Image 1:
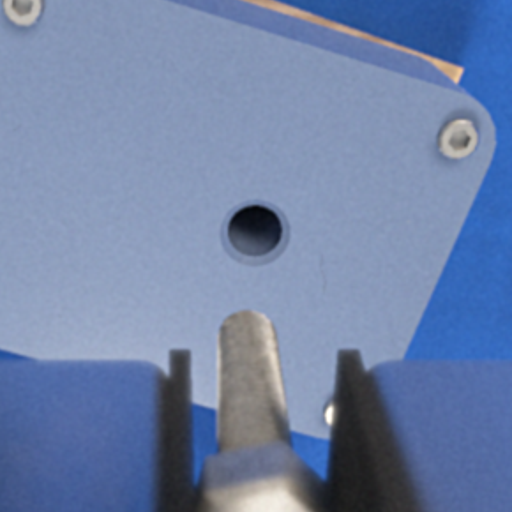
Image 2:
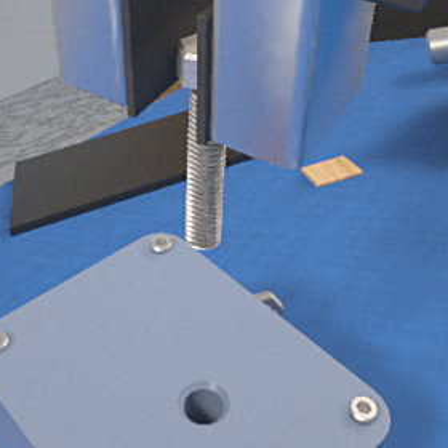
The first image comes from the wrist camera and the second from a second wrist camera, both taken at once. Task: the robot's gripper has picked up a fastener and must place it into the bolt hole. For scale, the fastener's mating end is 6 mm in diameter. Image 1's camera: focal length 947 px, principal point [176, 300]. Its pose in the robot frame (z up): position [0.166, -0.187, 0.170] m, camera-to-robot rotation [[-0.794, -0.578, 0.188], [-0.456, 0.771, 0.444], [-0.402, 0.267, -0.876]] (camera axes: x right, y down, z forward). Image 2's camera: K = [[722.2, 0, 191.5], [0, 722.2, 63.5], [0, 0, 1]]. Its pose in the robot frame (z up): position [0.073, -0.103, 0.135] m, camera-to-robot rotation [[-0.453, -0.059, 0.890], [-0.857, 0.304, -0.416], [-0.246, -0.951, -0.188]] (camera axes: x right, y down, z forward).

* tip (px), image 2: [202, 239]
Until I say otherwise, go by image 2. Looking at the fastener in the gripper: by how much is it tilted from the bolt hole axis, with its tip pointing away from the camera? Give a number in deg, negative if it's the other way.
-2
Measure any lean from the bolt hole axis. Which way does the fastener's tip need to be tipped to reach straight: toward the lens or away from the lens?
Away from the lens, by 2°.
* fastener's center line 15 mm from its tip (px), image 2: [206, 162]
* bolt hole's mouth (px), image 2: [203, 402]
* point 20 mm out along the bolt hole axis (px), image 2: [205, 326]
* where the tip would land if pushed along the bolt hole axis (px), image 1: [239, 217]
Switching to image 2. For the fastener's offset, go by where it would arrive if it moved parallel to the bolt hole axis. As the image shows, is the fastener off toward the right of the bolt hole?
No
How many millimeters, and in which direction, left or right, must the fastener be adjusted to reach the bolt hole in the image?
1 mm, right
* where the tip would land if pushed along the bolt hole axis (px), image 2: [199, 388]
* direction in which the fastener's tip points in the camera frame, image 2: [-0.03, 0.90, 0.44]
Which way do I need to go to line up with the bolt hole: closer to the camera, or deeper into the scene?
Closer to the camera.
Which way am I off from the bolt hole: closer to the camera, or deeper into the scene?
Deeper into the scene.
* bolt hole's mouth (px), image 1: [255, 233]
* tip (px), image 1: [246, 335]
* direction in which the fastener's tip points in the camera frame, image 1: [0.04, -0.36, 0.93]
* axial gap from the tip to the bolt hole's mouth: 37 mm
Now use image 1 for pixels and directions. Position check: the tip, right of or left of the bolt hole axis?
left
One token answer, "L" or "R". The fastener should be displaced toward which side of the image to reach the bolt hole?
R
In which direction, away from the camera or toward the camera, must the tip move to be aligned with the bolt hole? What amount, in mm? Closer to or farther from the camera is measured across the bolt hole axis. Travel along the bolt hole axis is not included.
away, 2 mm
